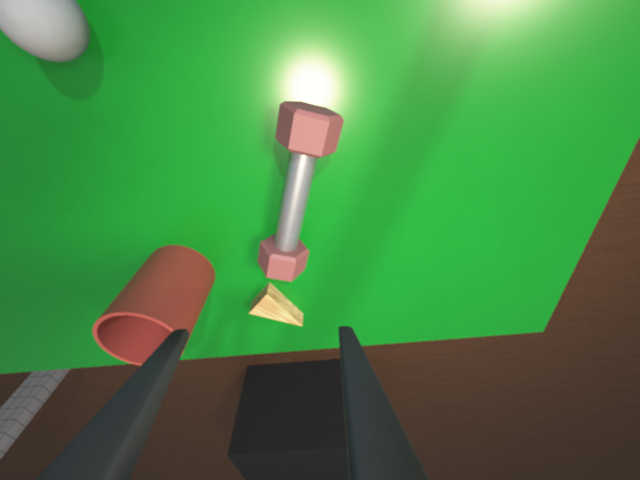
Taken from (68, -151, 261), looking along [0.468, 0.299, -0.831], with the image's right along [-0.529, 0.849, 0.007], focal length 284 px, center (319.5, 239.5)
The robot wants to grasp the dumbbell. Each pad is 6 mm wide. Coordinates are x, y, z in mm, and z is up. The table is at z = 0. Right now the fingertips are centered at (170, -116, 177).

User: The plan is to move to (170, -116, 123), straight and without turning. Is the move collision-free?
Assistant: Yes.
